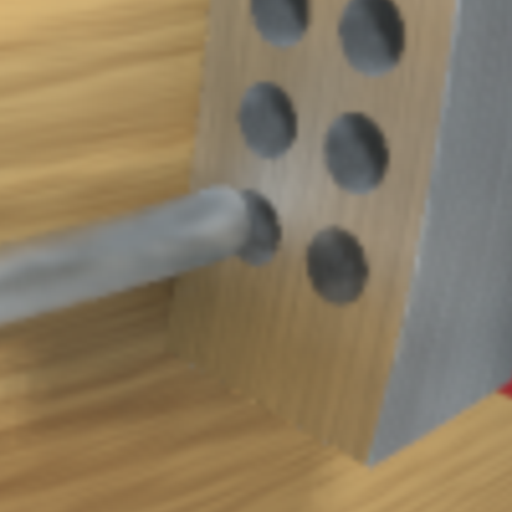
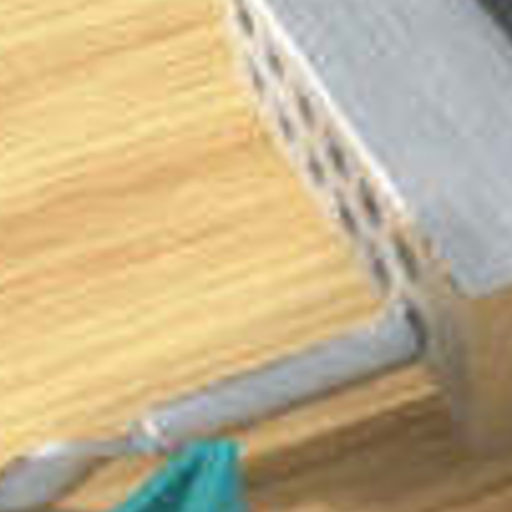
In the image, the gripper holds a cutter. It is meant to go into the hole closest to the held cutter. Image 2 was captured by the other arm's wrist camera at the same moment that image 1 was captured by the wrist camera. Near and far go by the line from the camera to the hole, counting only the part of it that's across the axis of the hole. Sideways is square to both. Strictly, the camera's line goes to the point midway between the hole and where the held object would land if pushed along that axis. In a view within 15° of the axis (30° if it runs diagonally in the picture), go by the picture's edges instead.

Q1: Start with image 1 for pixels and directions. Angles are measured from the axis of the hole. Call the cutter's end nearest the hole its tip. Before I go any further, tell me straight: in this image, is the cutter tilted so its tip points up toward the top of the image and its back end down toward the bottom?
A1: No
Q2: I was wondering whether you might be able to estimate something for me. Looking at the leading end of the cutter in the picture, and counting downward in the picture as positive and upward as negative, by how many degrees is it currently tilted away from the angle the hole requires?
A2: +2°
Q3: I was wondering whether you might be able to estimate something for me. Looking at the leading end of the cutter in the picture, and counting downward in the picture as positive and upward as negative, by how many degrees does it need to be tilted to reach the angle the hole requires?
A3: -2°
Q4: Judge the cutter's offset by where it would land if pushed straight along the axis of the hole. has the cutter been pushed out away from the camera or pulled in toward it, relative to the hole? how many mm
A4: pushed out away from the camera, 2.6 mm
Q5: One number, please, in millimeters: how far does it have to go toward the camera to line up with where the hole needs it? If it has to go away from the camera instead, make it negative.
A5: +2.6 mm
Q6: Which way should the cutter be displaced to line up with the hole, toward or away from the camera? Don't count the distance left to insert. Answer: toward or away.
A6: toward
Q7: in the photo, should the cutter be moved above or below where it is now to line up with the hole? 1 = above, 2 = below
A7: 2
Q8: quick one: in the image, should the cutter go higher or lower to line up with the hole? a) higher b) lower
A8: b
